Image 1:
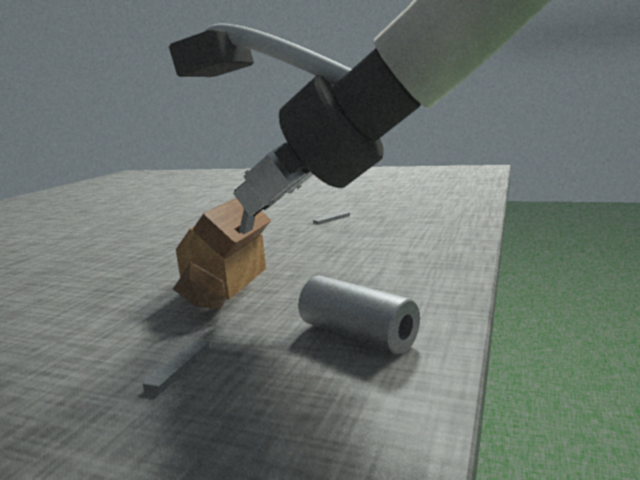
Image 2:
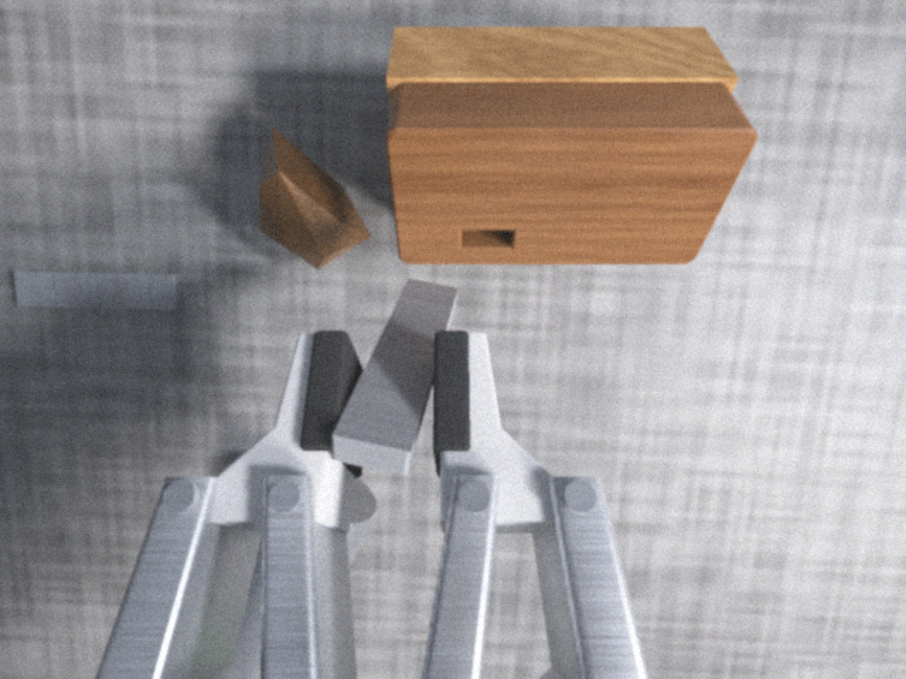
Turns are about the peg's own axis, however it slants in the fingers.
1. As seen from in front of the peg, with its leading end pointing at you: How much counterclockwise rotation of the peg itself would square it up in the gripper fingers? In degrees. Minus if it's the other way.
-8.8
